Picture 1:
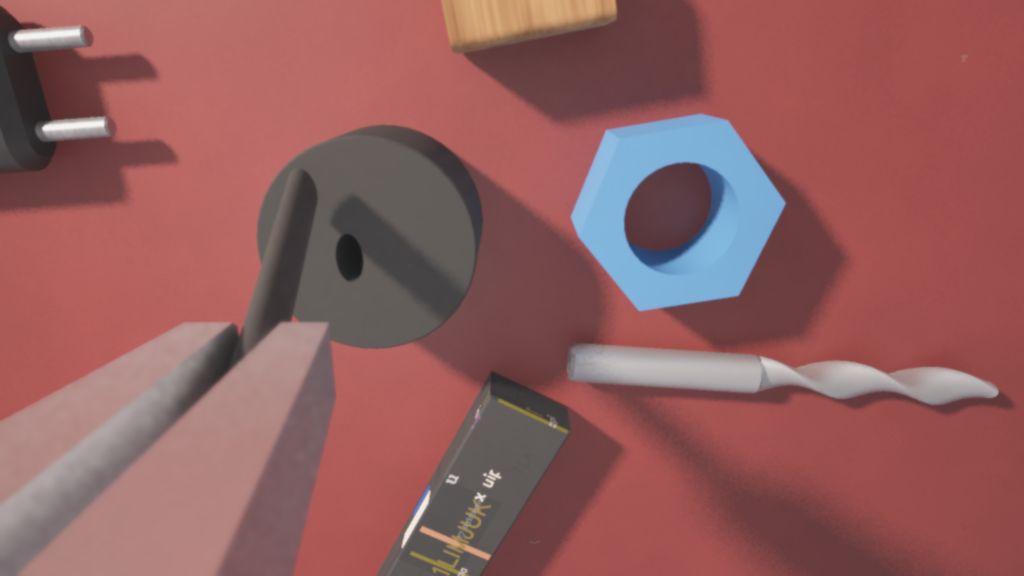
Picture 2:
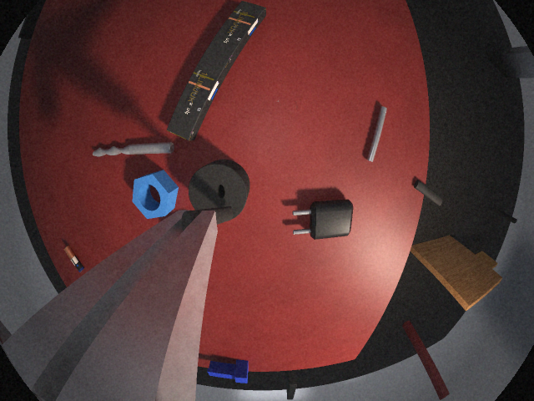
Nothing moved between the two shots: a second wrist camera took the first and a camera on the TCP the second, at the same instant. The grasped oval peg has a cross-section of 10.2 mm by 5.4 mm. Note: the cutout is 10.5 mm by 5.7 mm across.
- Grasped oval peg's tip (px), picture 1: (302, 192)
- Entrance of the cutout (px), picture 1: (349, 258)
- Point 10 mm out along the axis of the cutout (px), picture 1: (337, 272)
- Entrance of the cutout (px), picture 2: (221, 191)
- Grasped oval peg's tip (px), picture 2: (229, 213)
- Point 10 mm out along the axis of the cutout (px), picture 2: (217, 195)
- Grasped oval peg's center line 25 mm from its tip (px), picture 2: (216, 216)
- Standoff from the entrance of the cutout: 5.4 mm
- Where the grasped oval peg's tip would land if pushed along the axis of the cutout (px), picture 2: (231, 210)
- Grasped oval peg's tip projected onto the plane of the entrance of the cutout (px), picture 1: (310, 187)
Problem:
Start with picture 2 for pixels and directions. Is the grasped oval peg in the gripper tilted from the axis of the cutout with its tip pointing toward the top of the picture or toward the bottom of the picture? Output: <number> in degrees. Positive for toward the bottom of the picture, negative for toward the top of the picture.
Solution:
19
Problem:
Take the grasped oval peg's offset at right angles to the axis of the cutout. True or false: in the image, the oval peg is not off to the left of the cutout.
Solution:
True
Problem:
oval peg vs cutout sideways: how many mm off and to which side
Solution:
6.6 mm, right
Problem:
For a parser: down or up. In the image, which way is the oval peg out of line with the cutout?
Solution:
down
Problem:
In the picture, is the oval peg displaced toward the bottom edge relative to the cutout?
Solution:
Yes
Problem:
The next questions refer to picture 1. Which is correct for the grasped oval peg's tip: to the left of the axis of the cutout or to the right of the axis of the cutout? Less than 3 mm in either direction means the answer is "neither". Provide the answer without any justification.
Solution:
Left
